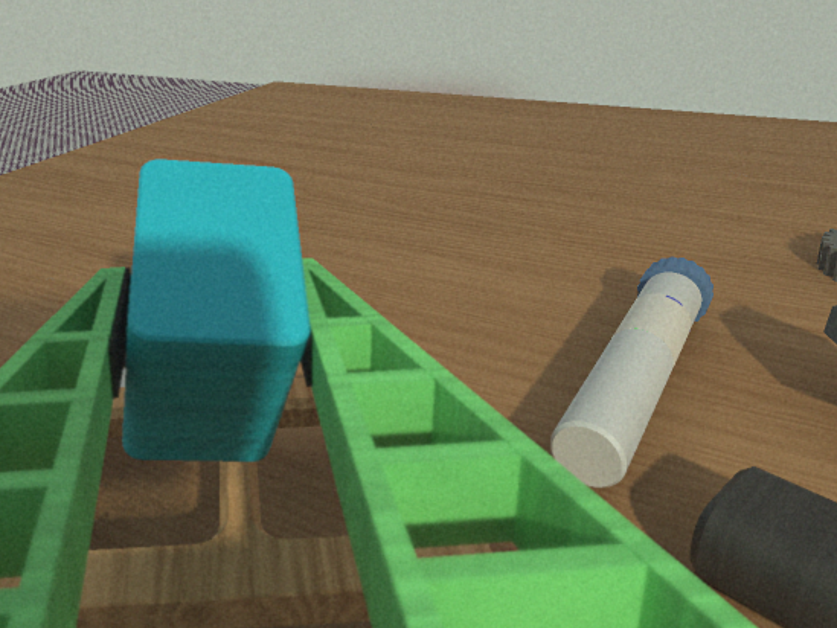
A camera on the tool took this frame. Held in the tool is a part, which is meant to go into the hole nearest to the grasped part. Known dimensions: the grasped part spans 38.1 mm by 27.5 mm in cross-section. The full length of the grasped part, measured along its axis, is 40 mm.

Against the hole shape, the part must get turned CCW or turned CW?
CW

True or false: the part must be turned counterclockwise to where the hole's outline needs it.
False

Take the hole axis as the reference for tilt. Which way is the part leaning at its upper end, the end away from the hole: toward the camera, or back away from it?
Toward the camera

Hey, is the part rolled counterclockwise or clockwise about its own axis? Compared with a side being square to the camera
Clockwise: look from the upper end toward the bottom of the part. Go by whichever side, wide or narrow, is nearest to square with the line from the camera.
Counterclockwise

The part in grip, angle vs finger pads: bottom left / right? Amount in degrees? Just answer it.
7° left

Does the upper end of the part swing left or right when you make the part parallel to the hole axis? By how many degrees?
6° left

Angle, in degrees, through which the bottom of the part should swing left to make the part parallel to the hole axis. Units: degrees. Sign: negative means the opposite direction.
-6

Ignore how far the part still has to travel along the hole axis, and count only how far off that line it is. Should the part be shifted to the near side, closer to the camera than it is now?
Yes

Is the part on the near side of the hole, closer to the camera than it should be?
No

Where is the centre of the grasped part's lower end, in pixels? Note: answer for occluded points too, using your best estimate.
(197, 370)

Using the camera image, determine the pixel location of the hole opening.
(147, 467)

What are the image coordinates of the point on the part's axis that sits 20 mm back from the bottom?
(207, 312)

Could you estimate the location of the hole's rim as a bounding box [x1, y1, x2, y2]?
[54, 406, 219, 544]

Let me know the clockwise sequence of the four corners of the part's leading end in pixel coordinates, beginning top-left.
(136, 291), (257, 297), (268, 460), (124, 458)

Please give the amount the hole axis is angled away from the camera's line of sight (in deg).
53

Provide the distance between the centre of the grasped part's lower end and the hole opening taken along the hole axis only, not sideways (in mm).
20.8

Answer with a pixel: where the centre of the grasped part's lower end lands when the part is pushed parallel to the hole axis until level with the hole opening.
(203, 457)
